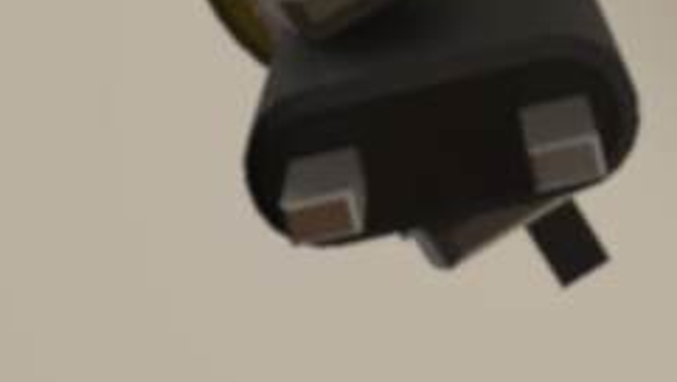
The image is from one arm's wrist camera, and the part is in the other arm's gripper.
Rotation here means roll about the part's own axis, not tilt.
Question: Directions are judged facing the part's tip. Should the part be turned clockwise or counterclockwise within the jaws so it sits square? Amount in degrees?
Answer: counterclockwise, 18°

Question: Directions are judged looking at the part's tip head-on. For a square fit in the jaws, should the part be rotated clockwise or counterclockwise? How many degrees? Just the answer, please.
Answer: counterclockwise, 18°

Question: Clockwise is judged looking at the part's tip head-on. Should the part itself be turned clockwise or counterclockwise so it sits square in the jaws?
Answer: counterclockwise
